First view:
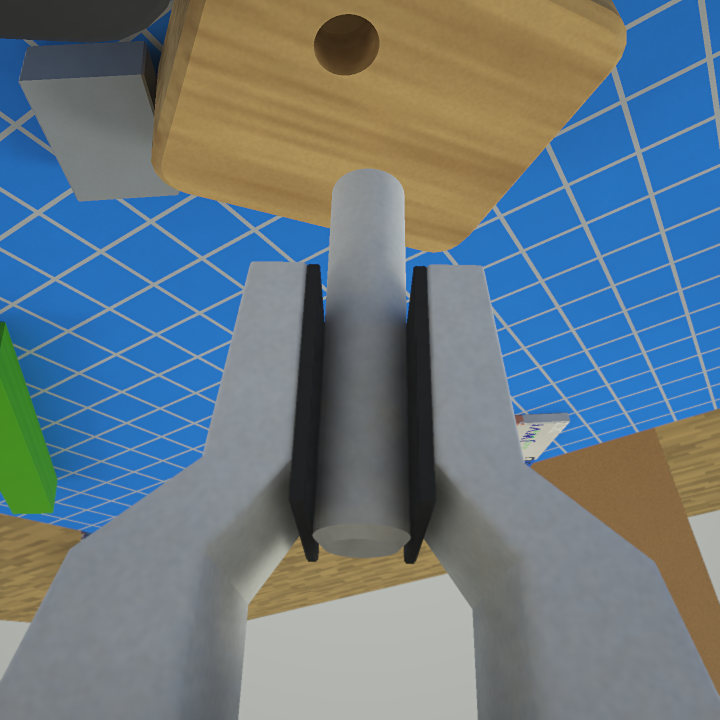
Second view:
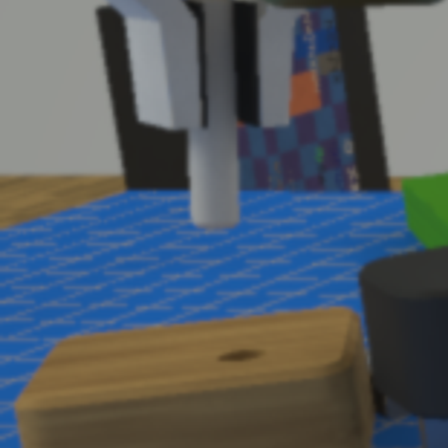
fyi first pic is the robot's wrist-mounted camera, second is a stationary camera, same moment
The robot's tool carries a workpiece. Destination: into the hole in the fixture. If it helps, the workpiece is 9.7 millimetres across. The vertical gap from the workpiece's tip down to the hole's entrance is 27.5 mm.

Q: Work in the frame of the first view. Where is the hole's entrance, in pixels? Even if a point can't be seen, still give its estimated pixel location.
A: (346, 46)

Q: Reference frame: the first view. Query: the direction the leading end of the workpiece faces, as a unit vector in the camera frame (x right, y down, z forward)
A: [0.02, -0.86, 0.50]

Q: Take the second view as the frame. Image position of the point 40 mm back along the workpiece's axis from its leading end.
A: (209, 34)

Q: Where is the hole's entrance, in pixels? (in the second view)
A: (241, 355)

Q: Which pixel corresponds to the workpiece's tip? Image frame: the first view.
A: (368, 189)

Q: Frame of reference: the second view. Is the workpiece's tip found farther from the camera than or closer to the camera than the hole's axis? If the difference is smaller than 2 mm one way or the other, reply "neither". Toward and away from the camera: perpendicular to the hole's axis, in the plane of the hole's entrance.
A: Farther

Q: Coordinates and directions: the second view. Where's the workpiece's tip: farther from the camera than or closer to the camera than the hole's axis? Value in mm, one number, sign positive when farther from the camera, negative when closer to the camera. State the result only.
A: 2.6

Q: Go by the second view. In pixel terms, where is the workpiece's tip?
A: (215, 227)

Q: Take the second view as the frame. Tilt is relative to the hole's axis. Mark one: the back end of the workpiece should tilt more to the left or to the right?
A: left

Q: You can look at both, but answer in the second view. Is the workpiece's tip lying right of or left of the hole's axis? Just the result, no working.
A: Left

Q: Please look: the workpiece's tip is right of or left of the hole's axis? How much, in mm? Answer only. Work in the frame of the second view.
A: Left, 1.1 mm

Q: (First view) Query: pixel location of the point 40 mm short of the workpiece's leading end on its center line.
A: (362, 469)

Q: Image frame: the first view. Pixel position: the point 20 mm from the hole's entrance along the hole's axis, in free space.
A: (360, 134)

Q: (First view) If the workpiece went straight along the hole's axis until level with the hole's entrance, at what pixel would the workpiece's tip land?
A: (348, 62)

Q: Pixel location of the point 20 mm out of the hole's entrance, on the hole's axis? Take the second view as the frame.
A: (227, 263)

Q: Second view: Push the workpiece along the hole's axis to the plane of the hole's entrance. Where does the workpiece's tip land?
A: (236, 353)

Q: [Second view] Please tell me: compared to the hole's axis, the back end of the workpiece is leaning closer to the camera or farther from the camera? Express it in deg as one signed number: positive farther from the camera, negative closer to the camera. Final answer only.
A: 3

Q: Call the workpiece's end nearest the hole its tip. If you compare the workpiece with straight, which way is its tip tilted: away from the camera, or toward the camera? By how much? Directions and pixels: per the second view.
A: Toward the camera, 3 degrees
